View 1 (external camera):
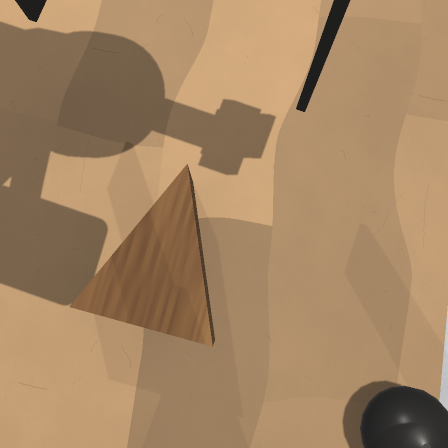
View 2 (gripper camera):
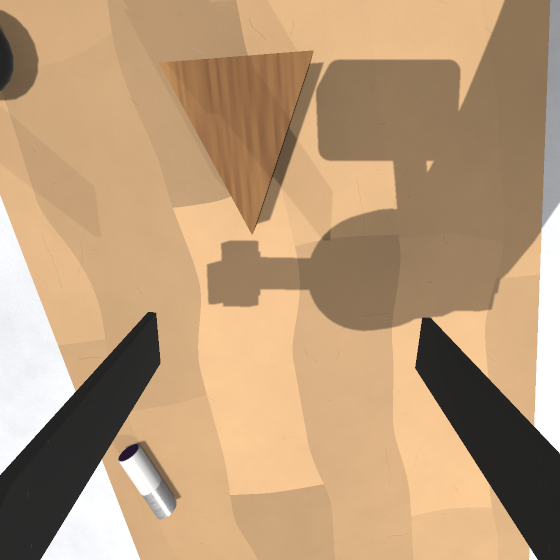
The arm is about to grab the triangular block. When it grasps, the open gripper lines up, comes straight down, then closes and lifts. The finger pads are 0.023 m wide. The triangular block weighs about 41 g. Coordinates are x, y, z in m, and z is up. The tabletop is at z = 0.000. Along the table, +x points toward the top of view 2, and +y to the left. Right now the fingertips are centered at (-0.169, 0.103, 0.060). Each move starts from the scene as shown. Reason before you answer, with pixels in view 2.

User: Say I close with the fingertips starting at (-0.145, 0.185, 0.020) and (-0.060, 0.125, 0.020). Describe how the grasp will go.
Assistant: Open fingertips: (119, 258) and (236, 61)
Their height above the table: 0.020 m
Way in: a finger hits the triangular block at (259, 63).
Answer: A finger hits the triangular block on the way in.

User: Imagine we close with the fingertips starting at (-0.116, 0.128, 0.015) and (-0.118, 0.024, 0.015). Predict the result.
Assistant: Open fingertips: (234, 196) and (453, 200)
Their height above the table: 0.015 m
Way in: a finger hits the triangular block at (222, 179).
Answer: A finger hits the triangular block on the way in.

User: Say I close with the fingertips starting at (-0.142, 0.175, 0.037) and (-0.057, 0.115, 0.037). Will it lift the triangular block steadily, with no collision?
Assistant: Open fingertips: (124, 259) and (257, 37)
Their height above the table: 0.037 m
Way in: clear.
Between the pads: nothing. They close 0.005 m short of it.
Answer: No

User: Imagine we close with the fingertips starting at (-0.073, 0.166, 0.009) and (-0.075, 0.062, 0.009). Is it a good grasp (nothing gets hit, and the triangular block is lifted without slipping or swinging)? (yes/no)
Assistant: Open fingertips: (149, 98) and (377, 102)
Their height above the table: 0.009 m
Way in: clear.
The fingers overlap it by 0.023 m from their tips.
Width at the pads: 0.059 m
Once gripped, the pads press on it about 10° from head-on.
Weight: about 41 g
Center of mass: (245, 125), 0.014 m horizontally from the middle of where it's gripped
The pads can hold that.
Answer: yes

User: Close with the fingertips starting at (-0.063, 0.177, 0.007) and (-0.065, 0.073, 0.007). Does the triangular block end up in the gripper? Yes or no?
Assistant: Open fingertips: (124, 75) and (353, 79)
Their height above the table: 0.007 m
Way in: clear.
The fingers overlap it by 0.025 m from their tips.
Width at the pads: 0.059 m
Once gripped, the pads press on it head-on.
Weight: about 41 g
Center of mass: (245, 125), 0.020 m horizontally from the middle of where it's gripped
The pads can hold that.
Answer: Yes

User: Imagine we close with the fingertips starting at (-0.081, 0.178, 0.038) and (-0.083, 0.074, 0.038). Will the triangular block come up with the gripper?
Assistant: Open fingertips: (95, 109) and (362, 114)
Their height above the table: 0.038 m
Way in: clear.
Between the pads: nothing. They close 0.006 m short of it.
Answer: No.

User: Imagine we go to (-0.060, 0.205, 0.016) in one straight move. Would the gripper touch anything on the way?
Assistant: Path of the gripper's tip: (288, 340) to (51, 61)
Height above the table: 0.060 m to 0.016 m
After 0.099 m, a finger hits the triangular block at (265, 187).
Answer: Yes
